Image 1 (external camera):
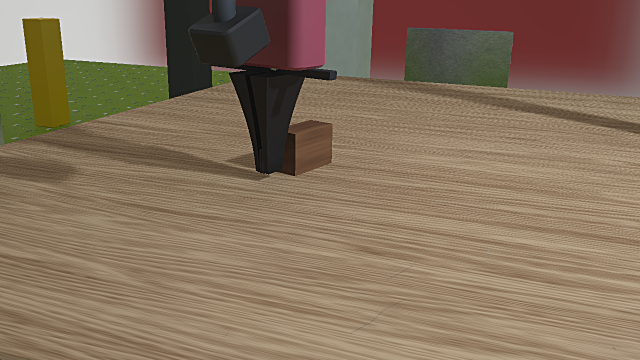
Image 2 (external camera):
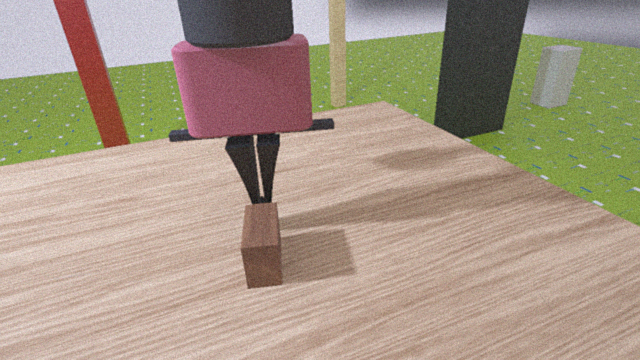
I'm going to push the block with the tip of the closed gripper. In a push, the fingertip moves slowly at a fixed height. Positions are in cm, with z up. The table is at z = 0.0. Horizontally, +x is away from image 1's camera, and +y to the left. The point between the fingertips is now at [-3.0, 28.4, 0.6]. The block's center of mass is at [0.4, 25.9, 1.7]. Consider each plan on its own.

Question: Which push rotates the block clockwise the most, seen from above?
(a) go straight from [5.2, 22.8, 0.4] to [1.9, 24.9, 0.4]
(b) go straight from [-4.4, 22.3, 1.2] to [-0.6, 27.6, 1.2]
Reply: (b)

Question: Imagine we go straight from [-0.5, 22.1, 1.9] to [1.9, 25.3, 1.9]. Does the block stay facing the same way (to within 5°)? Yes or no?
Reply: No

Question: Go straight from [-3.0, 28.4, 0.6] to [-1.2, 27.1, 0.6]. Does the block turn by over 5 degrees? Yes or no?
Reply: No

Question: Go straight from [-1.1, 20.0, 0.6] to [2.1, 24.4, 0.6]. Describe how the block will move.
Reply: It slides, and turns counterclockwise by about 30° (seen from above).

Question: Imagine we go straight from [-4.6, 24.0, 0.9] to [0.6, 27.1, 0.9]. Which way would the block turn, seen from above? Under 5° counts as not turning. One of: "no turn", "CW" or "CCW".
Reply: CW

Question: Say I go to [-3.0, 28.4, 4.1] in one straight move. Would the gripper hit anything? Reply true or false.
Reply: false
